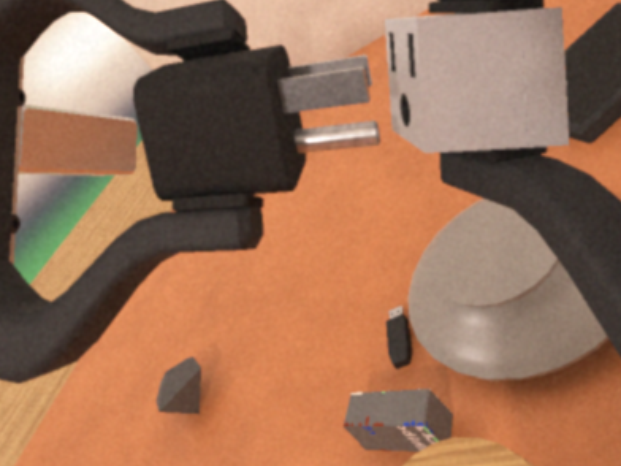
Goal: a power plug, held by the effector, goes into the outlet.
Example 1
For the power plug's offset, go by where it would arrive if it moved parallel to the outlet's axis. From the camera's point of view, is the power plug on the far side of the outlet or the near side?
The near side
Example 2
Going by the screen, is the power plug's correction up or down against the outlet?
The correction is up on the screen.
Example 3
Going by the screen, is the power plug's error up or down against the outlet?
The error is down on the screen.
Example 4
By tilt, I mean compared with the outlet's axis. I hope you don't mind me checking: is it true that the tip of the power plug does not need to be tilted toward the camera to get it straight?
Yes
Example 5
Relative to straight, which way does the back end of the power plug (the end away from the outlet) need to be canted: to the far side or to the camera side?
Camera side
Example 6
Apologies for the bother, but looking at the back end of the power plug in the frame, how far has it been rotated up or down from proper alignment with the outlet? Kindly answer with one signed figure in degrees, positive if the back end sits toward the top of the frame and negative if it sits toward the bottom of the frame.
-3.9°
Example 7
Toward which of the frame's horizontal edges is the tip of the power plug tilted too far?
Toward the top edge
